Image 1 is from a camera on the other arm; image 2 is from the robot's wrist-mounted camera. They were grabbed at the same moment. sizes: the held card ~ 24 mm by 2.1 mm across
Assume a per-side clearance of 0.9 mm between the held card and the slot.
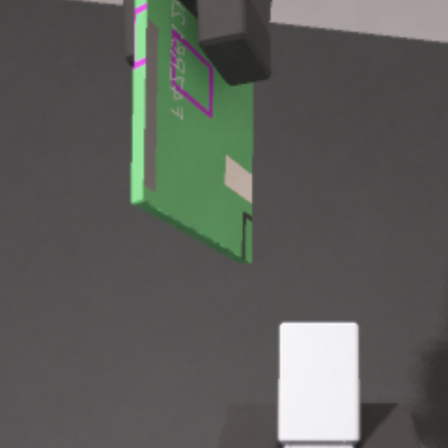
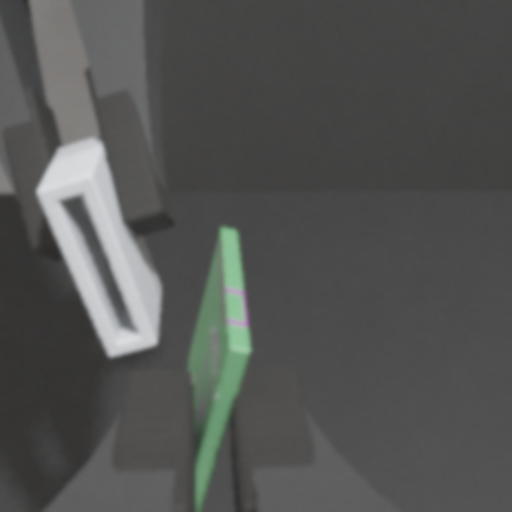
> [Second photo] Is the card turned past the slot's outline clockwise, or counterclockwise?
clockwise

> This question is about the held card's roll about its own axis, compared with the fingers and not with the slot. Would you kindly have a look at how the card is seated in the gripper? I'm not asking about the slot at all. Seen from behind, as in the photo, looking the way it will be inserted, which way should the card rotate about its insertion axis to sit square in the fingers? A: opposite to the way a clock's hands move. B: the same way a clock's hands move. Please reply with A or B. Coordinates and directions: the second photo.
A

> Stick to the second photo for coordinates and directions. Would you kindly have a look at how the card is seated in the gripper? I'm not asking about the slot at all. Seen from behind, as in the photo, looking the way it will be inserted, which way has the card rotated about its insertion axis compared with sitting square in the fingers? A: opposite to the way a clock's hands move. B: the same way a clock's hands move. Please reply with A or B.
B

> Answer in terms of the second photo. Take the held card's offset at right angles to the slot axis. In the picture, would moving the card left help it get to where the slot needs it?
Yes

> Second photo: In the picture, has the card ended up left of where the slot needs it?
No

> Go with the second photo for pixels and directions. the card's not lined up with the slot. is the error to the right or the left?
to the right

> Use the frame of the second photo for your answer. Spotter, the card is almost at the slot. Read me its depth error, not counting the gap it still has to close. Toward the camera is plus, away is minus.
+5.7 mm

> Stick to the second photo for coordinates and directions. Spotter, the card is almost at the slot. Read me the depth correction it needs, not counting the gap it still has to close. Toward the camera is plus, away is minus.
-5.7 mm
